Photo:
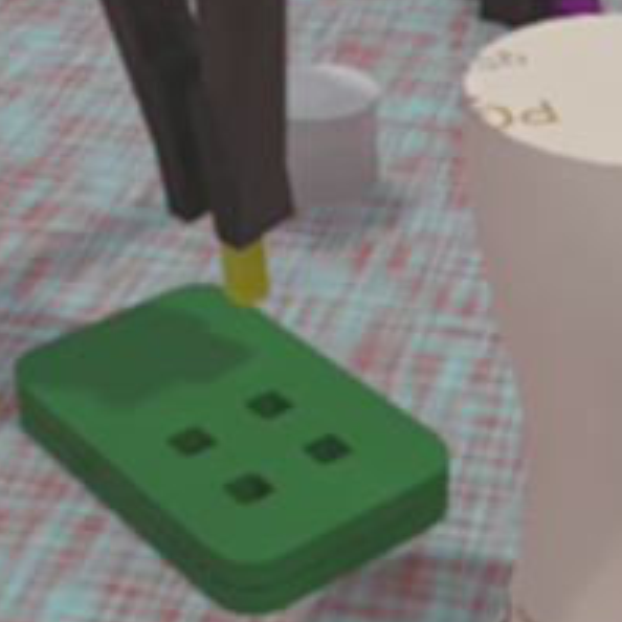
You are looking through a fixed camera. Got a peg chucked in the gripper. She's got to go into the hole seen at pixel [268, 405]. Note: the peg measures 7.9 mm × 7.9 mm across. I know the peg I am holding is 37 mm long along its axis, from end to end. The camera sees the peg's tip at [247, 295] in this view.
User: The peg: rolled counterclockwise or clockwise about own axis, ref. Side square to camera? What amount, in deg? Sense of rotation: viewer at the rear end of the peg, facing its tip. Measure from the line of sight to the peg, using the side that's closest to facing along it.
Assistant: Can't tell exactly from this view: somewhere between 25° counterclockwise and 62° counterclockwise. I'd look again from closer, or from another side.

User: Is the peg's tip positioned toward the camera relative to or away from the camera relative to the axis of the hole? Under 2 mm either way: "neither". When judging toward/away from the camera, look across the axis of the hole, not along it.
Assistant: Away

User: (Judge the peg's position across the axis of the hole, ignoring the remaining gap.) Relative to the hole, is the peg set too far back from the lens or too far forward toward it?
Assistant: Too far back from the lens, 15.6 mm.

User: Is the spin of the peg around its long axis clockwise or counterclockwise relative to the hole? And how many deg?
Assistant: Unclear from this view: somewhere between 27° clockwise and 9° counterclockwise. I'd look again from closer, or from another side.

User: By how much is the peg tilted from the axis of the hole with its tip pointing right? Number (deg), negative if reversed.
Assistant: 3

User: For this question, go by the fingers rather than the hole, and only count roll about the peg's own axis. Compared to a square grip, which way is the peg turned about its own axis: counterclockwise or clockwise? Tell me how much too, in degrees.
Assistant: Unclear from this view: probably between 24° clockwise and 13° counterclockwise. I'd look again from closer, or from another side.

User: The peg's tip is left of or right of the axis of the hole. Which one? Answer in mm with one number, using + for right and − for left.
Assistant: -3.7

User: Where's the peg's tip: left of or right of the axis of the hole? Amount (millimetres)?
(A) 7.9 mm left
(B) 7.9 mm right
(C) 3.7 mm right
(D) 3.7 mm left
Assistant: D
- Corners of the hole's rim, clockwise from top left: [241, 403], [272, 388], [296, 406], [264, 421]
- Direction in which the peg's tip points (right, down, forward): [0.08, 0.86, 0.51]
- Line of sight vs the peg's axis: 55°
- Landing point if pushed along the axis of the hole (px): [251, 366]
